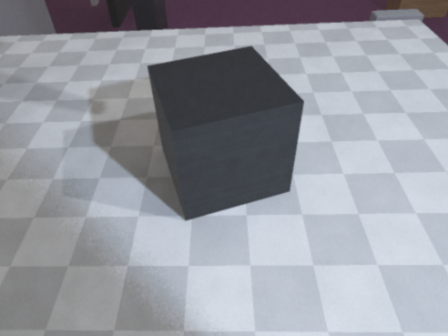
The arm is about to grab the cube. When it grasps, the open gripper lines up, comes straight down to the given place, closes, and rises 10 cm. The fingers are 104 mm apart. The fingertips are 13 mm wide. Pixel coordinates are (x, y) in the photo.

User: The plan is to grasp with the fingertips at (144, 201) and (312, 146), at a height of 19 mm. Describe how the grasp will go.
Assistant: It's held firmly, and lifts cleanly.
